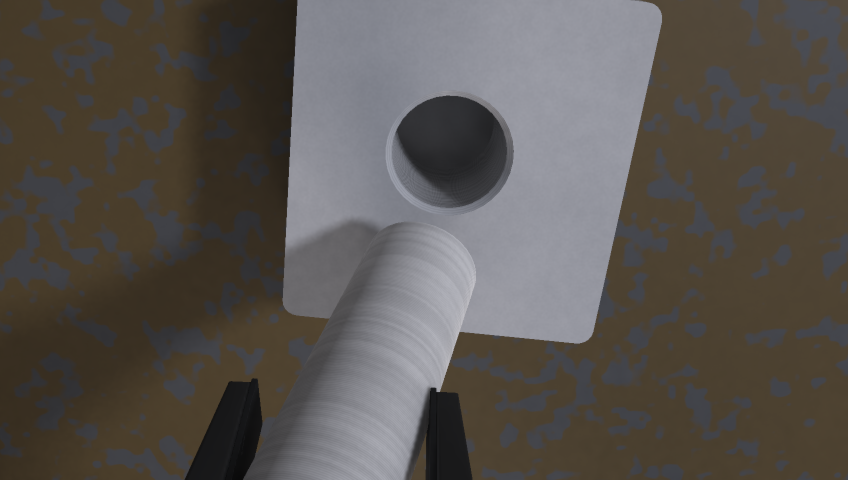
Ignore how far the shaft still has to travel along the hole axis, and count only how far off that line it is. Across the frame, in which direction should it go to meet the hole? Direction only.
right
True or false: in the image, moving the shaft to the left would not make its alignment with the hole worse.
False
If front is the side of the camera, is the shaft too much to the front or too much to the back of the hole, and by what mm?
Too much to the back, 23.4 mm.
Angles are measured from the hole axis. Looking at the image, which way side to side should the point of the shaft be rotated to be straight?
Left
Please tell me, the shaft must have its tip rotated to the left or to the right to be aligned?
To the left.
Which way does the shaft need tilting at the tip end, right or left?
Left
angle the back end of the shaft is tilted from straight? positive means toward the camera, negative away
-15°
